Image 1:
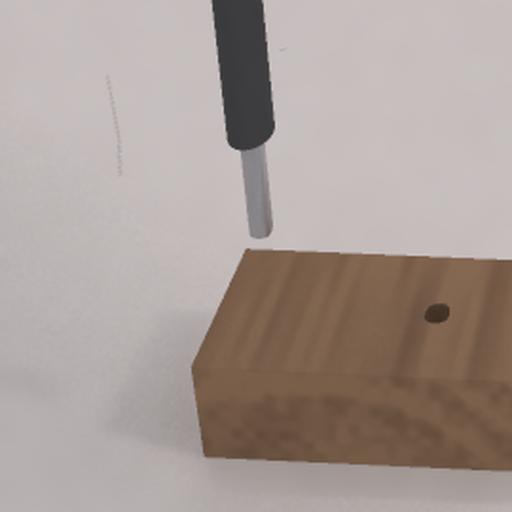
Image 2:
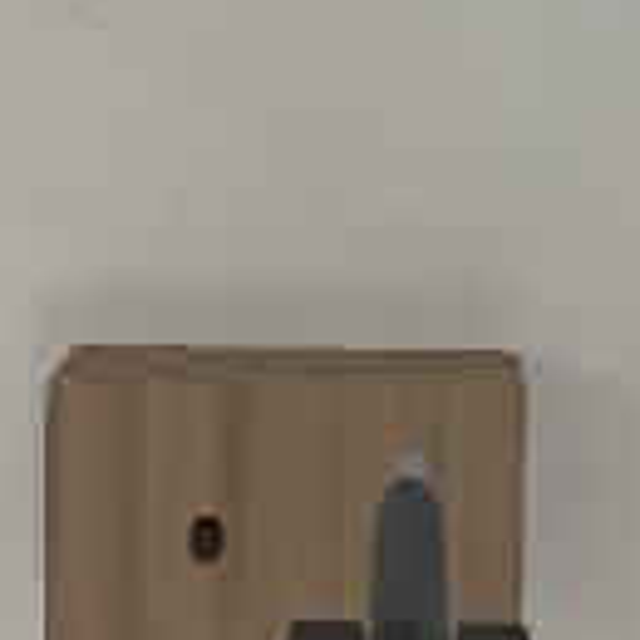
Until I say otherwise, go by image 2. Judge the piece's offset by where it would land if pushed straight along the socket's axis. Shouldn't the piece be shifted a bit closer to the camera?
No

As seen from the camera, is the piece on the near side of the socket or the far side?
near

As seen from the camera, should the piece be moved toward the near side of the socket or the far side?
far

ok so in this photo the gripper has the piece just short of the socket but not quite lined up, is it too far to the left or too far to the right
too far to the right

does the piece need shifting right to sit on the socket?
no

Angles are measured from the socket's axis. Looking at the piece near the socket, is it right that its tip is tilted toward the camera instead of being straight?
Yes

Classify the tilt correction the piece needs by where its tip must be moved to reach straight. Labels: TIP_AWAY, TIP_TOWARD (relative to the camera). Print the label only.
TIP_AWAY

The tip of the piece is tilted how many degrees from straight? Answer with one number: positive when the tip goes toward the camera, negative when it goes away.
+2°
